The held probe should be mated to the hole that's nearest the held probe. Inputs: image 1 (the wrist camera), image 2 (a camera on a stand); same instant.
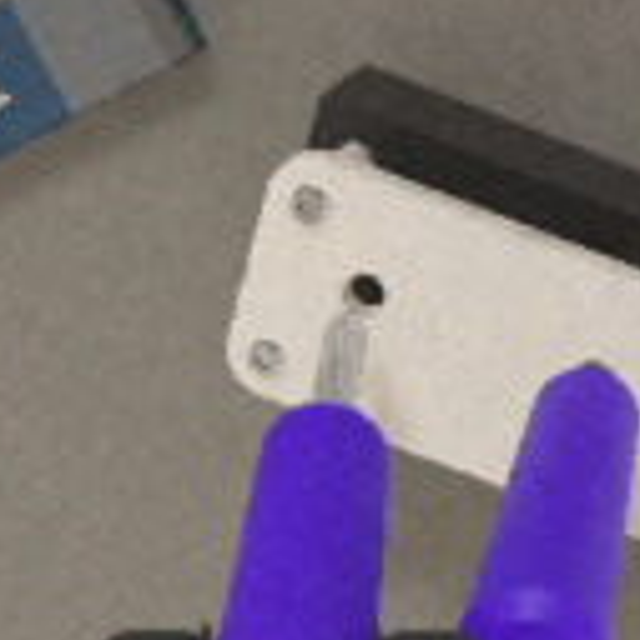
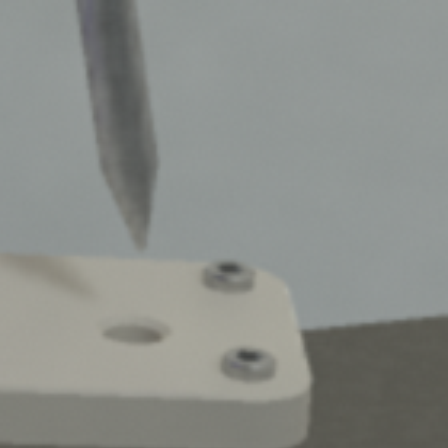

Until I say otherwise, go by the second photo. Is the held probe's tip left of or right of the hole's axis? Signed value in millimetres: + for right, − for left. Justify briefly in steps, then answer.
Tip at (141, 249), hole at (133, 329)
Gap along the axis ≈ 7.7 mm
Pushed straight in, it lands at (137, 332)
Its miss has a component of 4.0 px right
Scale that way ≈ 11.54 px/mm
Offset = 4.0 / 11.54 = 0.3 mm
Final answer: +0.3

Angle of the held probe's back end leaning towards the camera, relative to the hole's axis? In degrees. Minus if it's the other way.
-3
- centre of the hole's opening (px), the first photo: (362, 297)
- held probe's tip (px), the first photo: (348, 309)
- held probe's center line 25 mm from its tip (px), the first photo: (333, 406)
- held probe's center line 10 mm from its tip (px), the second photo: (125, 136)
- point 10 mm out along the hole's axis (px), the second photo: (139, 220)
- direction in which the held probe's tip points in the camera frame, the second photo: [0.08, 0.87, 0.48]
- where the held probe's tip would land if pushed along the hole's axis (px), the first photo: (362, 291)

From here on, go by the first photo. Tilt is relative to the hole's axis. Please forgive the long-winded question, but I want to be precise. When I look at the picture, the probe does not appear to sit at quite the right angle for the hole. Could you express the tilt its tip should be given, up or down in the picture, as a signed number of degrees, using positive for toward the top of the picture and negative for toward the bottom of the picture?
-7°
